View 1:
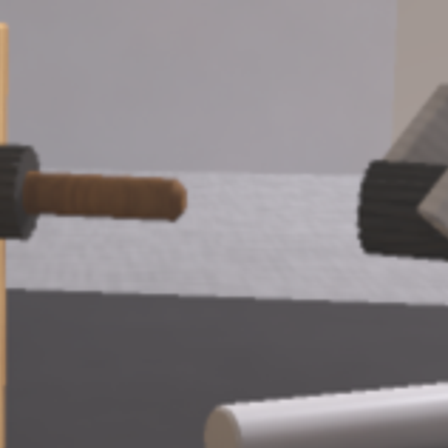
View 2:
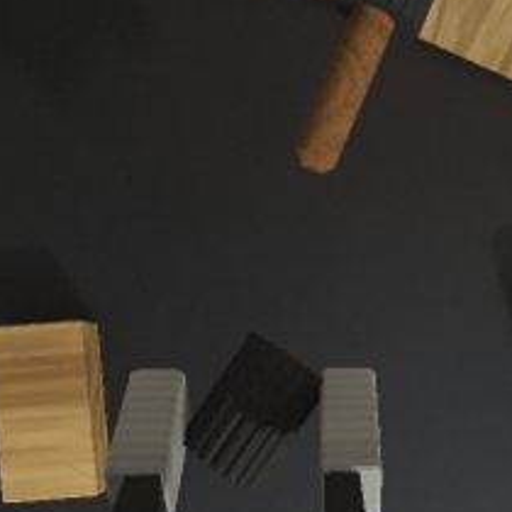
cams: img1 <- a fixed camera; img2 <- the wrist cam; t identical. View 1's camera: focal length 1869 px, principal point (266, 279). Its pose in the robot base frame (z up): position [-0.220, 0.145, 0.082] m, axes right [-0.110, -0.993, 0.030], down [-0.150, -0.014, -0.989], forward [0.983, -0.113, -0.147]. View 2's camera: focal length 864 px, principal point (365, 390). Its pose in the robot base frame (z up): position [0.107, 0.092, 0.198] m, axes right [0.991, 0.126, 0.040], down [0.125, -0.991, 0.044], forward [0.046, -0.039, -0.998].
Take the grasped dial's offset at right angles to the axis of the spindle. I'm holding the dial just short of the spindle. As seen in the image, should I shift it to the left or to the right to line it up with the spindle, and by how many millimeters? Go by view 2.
To the left, 10 mm

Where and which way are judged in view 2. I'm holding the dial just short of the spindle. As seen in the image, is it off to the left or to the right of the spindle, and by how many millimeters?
To the right, 10 mm

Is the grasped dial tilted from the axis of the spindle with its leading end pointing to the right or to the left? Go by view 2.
right

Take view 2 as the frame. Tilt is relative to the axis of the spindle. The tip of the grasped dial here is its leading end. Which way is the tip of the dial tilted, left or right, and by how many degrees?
Right, 11 degrees

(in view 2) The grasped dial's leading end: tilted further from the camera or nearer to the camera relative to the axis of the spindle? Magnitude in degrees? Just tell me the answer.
nearer, 1 degree

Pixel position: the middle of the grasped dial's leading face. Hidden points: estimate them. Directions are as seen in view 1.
(371, 207)

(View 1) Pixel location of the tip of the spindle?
(184, 200)

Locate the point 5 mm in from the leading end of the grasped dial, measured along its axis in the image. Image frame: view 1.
(398, 209)

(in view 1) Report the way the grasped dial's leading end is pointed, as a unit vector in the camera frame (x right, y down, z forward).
[-0.93, -0.09, 0.35]

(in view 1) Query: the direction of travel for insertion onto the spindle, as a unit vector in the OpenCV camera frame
[-0.99, -0.05, 0.16]

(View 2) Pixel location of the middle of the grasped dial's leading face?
(291, 357)

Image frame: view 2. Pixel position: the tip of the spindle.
(310, 167)

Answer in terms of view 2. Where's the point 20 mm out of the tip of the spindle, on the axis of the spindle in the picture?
(265, 275)

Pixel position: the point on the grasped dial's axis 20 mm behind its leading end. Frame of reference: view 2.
(227, 451)

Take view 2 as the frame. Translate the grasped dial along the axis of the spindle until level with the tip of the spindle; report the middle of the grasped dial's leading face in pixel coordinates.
(362, 191)

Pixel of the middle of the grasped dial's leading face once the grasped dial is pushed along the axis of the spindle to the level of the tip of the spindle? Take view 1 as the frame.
(196, 198)
